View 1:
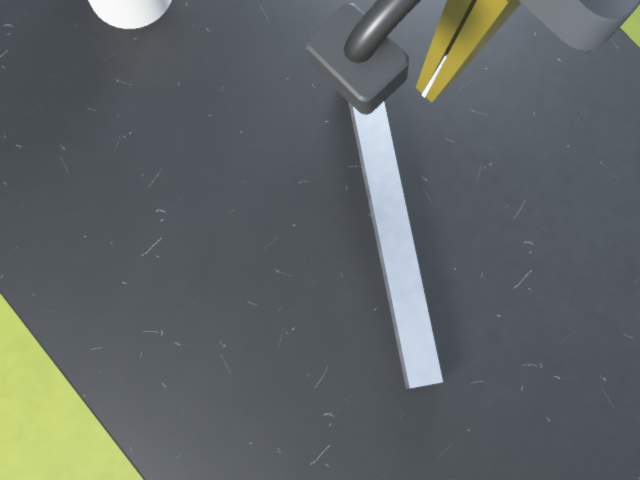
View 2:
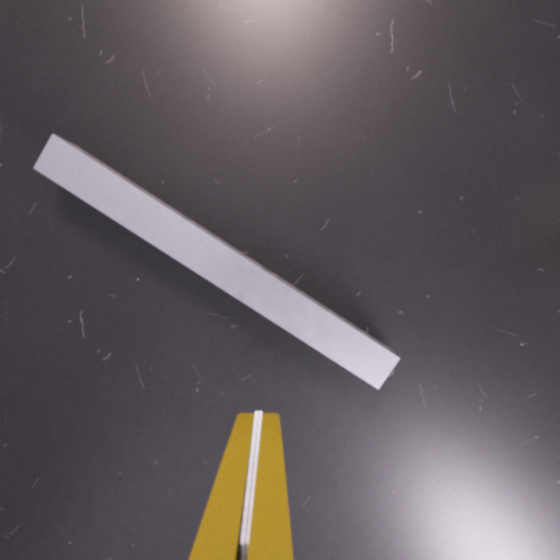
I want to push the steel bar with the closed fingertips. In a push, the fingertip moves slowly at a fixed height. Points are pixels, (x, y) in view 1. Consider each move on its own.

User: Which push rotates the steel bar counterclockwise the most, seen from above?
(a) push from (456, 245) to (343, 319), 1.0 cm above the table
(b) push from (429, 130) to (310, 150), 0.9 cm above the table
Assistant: (b)
